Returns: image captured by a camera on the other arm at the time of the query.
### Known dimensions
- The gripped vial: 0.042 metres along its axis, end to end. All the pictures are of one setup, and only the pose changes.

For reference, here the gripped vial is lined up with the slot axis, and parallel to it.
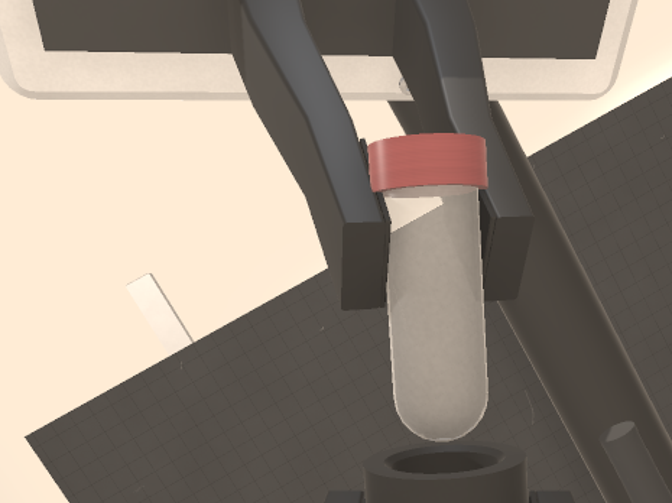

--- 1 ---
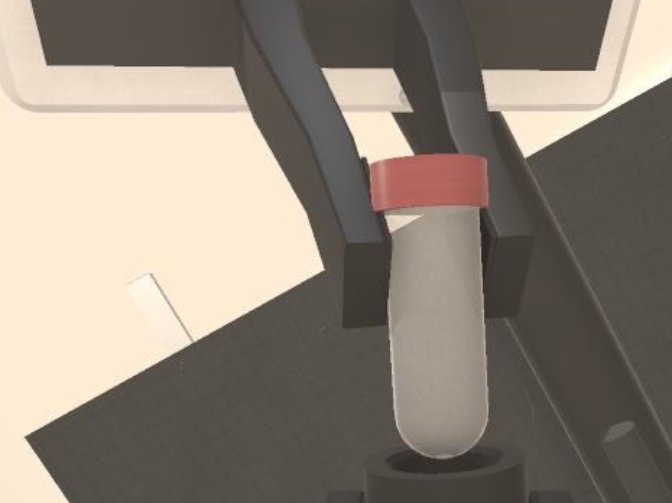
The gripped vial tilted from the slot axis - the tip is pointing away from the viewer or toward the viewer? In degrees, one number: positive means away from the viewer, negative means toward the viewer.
0

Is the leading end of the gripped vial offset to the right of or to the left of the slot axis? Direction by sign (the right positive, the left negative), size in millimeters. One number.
-0.1

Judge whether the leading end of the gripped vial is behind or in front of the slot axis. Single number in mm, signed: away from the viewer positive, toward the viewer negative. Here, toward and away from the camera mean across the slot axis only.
+0.3

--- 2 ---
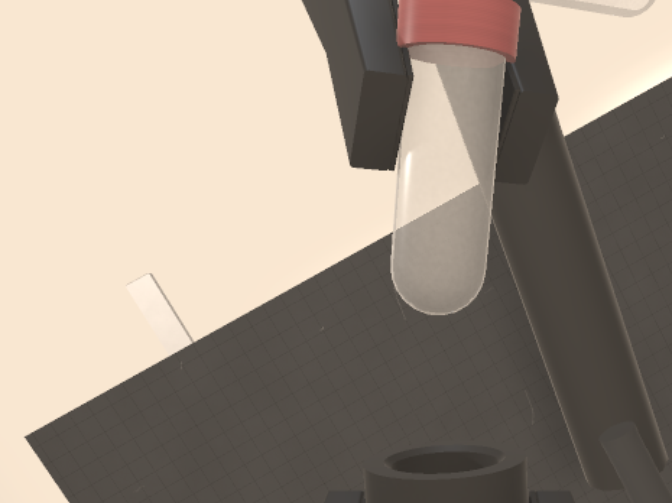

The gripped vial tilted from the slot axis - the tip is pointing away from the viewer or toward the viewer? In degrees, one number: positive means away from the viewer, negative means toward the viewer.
+5

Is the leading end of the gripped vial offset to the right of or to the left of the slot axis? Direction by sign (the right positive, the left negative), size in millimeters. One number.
-0.3

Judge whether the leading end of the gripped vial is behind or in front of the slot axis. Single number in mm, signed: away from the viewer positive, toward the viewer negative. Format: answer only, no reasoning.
+1.8

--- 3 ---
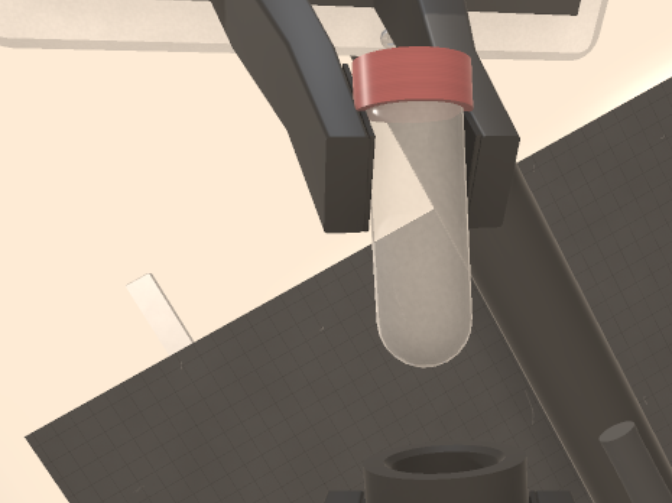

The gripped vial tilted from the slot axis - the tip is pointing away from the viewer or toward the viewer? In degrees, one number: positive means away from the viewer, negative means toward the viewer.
0

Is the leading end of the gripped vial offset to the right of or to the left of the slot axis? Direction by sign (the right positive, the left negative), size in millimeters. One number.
-1.8

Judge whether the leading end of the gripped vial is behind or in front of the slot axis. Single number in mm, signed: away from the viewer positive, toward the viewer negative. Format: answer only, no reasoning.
+0.1

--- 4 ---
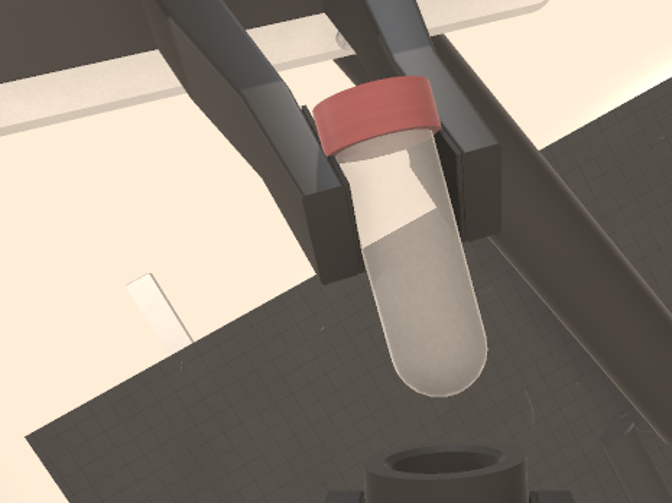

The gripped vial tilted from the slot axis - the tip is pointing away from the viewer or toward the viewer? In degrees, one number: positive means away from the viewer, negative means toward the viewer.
0

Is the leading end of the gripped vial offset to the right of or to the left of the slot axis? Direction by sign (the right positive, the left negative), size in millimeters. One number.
+1.5

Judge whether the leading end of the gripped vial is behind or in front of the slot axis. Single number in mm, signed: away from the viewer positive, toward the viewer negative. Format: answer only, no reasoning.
-2.3

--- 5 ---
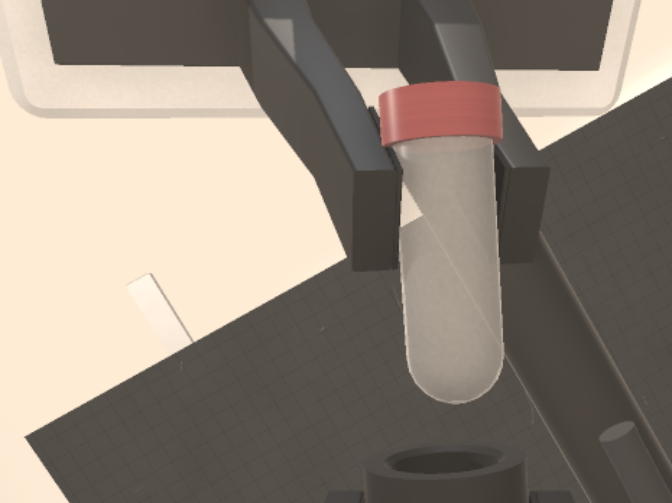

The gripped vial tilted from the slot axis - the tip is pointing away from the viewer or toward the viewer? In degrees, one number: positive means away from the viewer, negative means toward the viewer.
+1

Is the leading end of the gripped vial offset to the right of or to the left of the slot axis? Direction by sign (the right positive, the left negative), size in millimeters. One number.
+2.4

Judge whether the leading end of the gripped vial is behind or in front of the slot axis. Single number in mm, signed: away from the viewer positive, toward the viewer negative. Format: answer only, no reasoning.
-2.2

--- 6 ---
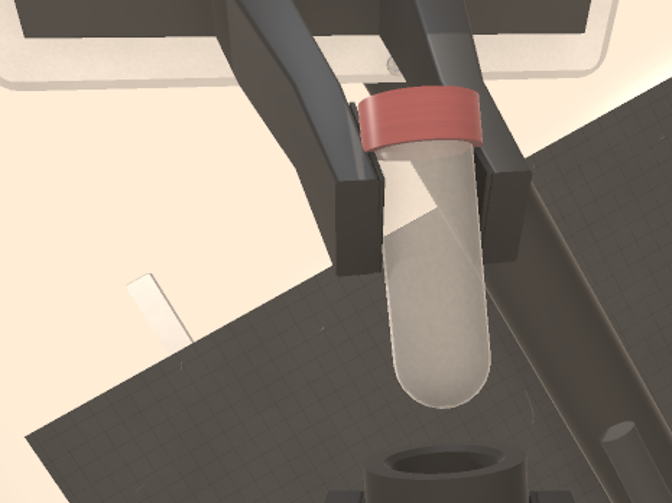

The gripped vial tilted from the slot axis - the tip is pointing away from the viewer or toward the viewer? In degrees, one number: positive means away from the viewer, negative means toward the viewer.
-1

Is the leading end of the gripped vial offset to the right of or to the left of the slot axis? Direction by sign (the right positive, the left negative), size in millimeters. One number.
+0.7

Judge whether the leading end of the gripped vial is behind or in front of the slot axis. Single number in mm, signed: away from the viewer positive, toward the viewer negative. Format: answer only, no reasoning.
-2.8
